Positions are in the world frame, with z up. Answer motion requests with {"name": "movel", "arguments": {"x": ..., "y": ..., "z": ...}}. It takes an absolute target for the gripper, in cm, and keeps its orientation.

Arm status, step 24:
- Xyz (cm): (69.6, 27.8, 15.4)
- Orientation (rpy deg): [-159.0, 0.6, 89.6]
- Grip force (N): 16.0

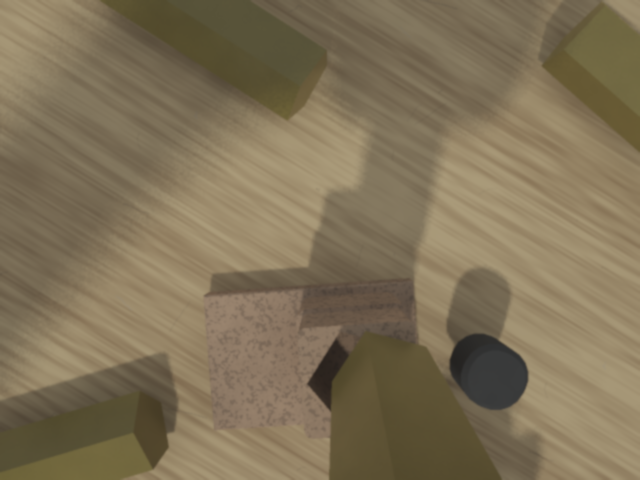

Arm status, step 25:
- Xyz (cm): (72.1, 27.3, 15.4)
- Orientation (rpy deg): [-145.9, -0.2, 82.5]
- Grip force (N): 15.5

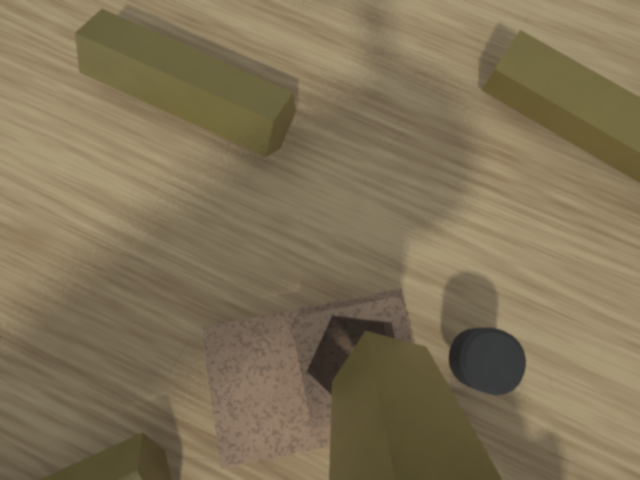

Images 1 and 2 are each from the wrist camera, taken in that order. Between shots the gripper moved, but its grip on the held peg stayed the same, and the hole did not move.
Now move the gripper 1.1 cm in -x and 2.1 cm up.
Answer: {"name": "movel", "arguments": {"x": 71.0, "y": 27.3, "z": 17.5}}
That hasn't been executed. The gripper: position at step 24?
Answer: (69.6, 27.8, 15.4)
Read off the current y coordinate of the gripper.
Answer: 27.3 cm
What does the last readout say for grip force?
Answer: 15.5 N
